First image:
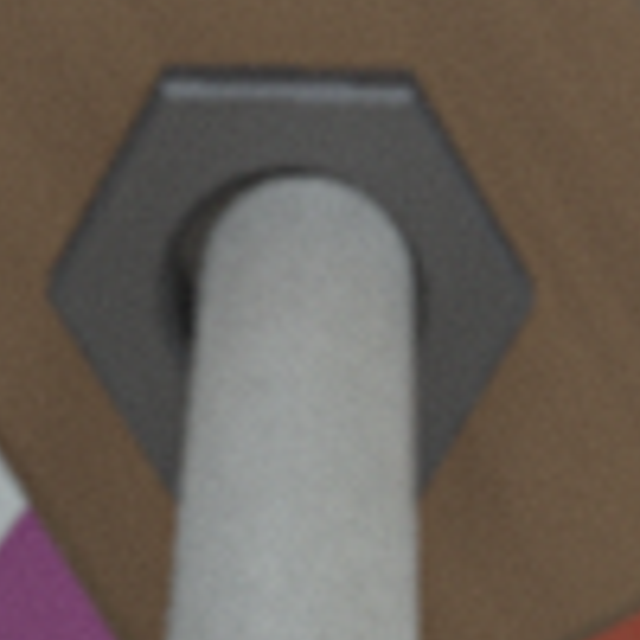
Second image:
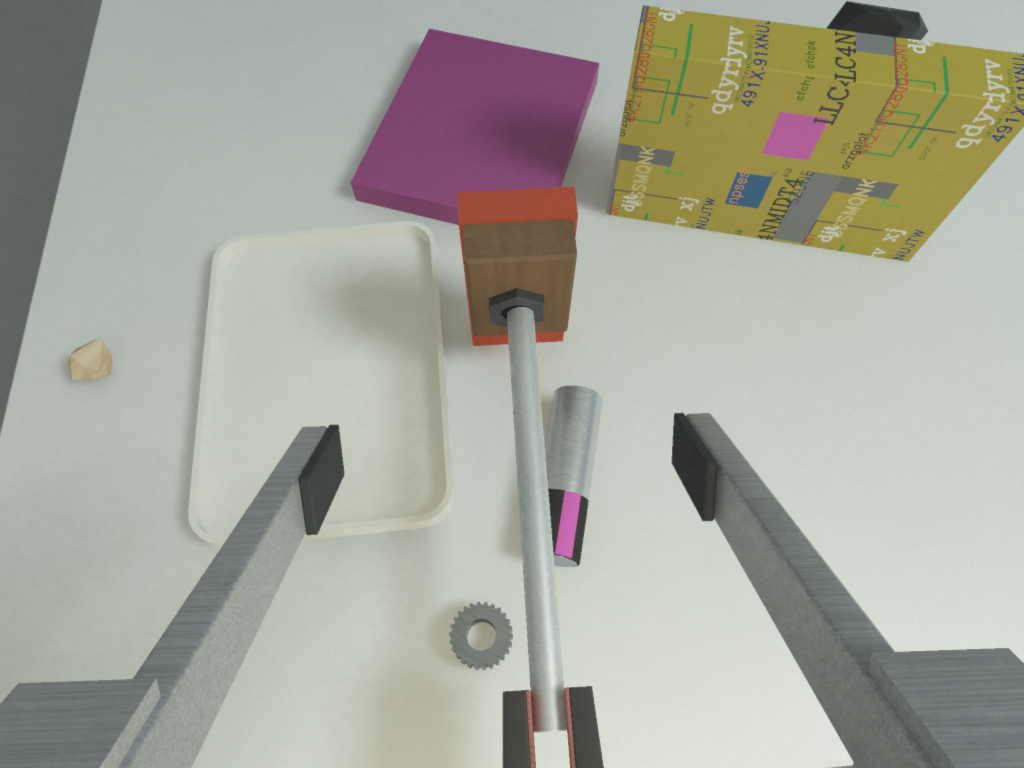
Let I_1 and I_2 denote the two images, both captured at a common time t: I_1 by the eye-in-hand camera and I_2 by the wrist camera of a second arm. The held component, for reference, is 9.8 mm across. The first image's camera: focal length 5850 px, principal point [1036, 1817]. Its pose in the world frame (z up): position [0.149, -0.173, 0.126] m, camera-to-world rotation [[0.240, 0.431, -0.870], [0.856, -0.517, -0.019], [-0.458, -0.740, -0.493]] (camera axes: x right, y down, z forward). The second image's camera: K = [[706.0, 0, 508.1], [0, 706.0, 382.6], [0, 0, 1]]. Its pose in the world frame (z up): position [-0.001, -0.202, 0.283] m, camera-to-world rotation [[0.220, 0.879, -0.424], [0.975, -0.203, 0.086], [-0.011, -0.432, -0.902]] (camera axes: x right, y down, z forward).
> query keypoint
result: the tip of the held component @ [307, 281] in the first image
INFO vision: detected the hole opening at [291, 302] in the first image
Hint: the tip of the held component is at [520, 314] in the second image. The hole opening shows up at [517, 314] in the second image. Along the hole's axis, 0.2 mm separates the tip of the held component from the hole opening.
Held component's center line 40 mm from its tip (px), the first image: [296, 556]
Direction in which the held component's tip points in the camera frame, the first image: [-0.09, -0.51, 0.85]
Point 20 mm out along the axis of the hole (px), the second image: [520, 362]
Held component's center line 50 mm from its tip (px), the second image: [529, 441]
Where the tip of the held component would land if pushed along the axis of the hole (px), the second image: [520, 313]
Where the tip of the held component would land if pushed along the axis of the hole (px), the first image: [307, 280]
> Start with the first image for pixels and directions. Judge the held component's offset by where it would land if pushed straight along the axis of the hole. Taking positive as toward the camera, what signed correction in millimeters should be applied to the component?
-1.1 mm
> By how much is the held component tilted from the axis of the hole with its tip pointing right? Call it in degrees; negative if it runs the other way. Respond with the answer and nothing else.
0
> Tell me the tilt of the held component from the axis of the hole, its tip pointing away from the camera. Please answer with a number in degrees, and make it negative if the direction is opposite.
0
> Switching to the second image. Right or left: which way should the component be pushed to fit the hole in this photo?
It should be pushed to the left.
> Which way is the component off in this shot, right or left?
It's off to the right.
